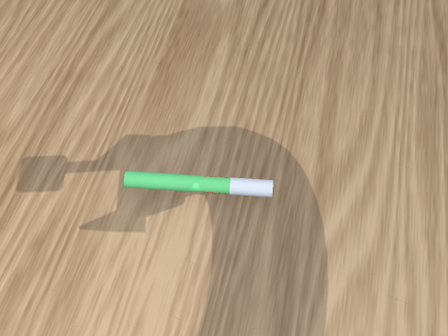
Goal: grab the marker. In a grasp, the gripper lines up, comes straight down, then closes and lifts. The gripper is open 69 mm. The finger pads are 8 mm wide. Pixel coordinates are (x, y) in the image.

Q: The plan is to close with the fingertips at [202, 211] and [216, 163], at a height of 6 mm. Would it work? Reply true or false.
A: true
